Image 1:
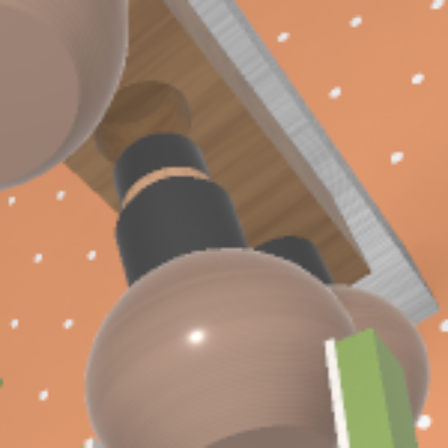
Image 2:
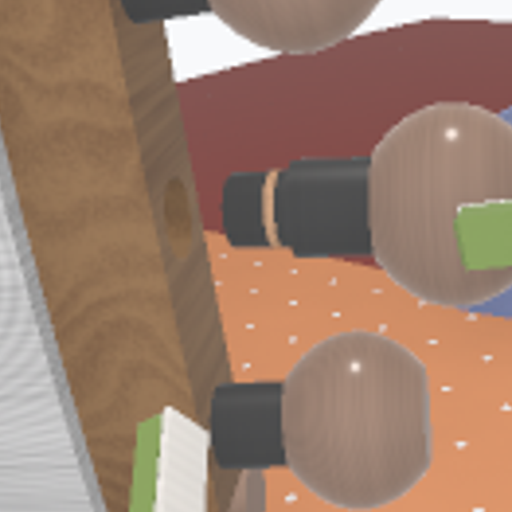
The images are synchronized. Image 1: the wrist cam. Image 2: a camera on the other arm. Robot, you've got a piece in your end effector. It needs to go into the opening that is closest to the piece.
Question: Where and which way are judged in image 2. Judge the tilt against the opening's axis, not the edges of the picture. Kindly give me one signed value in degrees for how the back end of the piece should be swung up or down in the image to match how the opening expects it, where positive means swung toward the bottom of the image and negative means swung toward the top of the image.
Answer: -3°

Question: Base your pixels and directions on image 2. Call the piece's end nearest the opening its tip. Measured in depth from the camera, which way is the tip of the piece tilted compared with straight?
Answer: Away from the camera

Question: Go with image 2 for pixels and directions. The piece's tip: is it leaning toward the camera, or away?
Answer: away
